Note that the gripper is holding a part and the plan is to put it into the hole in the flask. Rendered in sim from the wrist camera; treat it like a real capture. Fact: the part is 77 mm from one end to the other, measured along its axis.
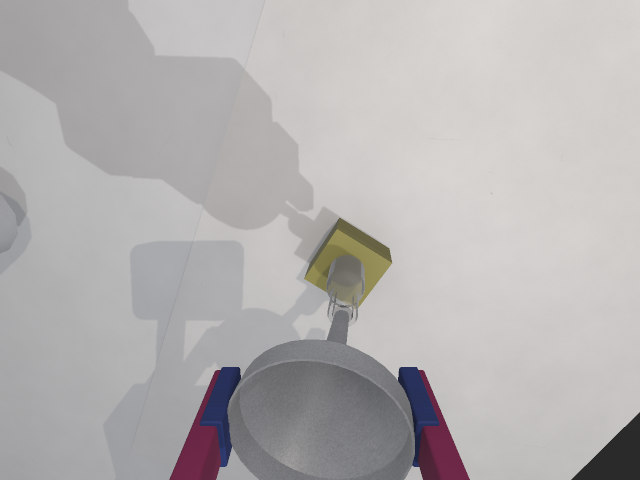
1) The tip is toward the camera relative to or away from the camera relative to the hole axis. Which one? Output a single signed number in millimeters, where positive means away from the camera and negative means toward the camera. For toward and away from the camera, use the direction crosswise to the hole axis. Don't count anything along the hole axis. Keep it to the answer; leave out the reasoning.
-4.8

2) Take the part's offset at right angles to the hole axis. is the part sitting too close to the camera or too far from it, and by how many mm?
too close to the camera, 4.8 mm

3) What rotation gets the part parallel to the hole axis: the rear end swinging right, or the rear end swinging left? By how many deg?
Right, 2.8°

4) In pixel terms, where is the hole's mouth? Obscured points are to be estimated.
x=342, y=314

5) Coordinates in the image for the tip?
x=341, y=316

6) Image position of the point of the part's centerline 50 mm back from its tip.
x=328, y=381

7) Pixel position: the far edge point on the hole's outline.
x=341, y=323

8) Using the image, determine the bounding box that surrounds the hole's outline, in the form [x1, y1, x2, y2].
[332, 305, 353, 323]

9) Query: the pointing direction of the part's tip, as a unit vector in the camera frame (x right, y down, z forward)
[0.17, -0.32, 0.93]

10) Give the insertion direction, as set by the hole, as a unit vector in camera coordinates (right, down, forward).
[0.12, -0.33, 0.94]

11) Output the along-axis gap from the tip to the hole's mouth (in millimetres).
9.9 mm

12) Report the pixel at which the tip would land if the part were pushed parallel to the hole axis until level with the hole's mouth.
x=342, y=307

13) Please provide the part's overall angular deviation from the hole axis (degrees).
2.8°
